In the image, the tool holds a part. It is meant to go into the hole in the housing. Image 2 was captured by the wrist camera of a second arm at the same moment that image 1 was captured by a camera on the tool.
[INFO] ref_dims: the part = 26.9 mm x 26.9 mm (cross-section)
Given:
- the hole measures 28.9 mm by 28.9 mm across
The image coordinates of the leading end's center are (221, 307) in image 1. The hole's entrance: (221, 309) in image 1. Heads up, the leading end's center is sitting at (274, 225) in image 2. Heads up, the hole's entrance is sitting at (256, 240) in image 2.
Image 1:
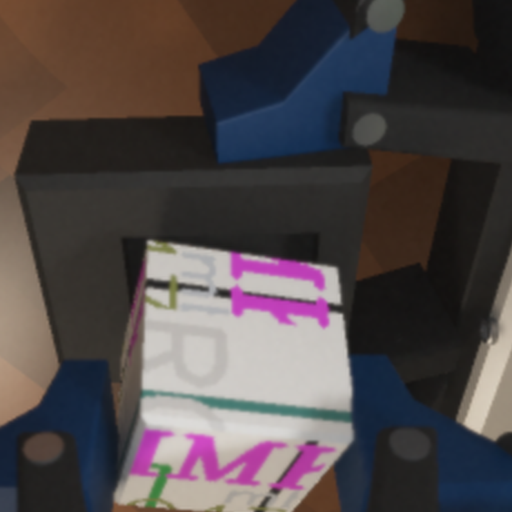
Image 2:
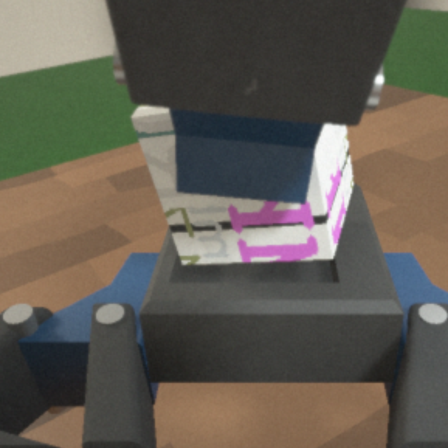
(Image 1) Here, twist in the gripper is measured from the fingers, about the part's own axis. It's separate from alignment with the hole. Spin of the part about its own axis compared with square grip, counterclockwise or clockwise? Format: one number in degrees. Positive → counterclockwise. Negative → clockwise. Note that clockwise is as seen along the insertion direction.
-14
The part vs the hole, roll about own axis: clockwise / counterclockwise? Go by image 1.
Clockwise
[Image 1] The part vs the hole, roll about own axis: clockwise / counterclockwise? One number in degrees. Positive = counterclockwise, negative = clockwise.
-14
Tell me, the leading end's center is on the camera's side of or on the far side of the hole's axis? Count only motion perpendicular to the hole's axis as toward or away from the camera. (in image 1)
Camera's side
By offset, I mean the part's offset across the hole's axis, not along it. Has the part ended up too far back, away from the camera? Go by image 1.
No
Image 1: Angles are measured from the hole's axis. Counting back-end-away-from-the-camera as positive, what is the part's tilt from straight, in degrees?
12 degrees
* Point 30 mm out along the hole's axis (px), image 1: (223, 460)
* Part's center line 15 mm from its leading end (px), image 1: (223, 391)
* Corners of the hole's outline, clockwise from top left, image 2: (190, 207), (325, 207), (339, 283), (168, 283)
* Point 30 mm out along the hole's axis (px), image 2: (253, 79)
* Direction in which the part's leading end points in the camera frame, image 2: [0.20, 0.82, 0.53]
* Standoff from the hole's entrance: 3.3 mm
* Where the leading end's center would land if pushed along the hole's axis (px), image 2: (274, 240)
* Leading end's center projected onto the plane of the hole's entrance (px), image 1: (221, 292)
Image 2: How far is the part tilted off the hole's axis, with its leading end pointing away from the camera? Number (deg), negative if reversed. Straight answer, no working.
0
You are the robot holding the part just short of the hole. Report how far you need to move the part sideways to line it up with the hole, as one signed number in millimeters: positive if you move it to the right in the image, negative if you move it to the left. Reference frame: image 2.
-3.5 mm
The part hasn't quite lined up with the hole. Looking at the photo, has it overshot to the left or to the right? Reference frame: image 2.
It has overshot to the right.
